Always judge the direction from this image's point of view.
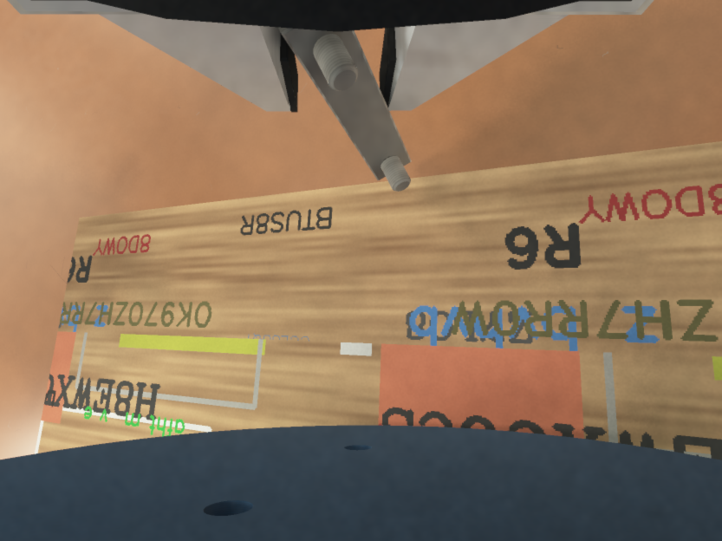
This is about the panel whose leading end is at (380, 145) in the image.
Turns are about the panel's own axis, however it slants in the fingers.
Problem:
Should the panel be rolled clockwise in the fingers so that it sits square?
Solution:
yes
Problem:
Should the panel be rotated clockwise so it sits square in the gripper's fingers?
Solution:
yes
